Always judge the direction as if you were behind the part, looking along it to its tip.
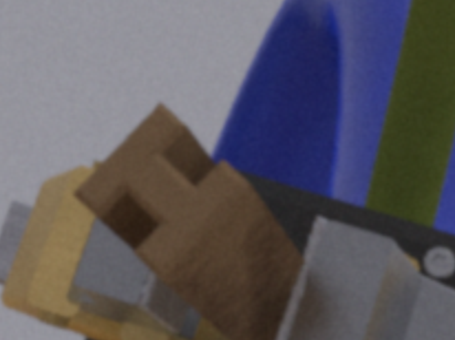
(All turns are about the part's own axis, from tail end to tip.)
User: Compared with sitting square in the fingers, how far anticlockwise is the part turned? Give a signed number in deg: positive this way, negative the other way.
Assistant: 25

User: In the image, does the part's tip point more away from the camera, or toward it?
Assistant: toward
